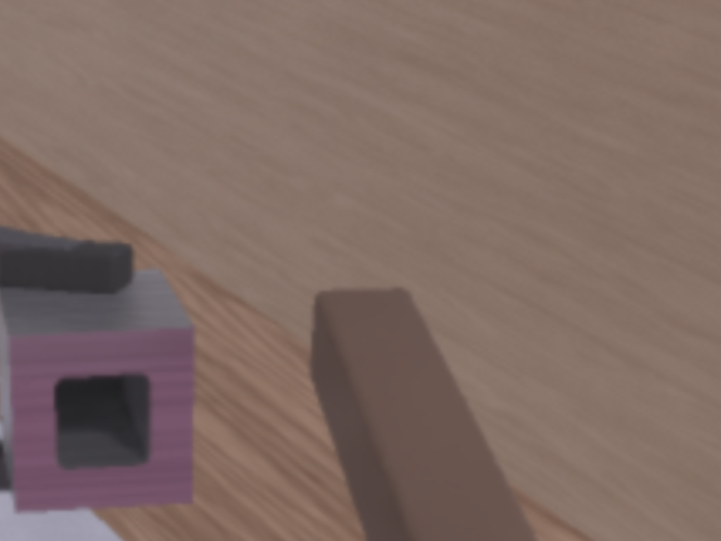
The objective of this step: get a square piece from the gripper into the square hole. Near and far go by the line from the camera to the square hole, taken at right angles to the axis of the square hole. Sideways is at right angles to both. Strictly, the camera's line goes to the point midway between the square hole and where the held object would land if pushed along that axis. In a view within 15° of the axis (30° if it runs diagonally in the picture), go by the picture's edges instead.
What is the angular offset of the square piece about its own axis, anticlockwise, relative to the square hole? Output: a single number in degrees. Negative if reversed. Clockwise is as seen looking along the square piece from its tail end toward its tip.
0.0

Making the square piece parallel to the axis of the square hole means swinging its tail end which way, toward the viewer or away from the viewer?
toward

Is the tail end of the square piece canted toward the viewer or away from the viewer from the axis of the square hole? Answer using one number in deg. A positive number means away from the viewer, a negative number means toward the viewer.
2.8
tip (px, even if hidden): (359, 334)
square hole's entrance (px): (102, 422)
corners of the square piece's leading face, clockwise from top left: (317, 292), (407, 290), (399, 374), (312, 376)
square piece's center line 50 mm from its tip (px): (439, 523)
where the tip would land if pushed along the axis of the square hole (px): (356, 330)
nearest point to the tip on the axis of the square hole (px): (104, 425)
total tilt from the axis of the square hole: 7.5 degrees
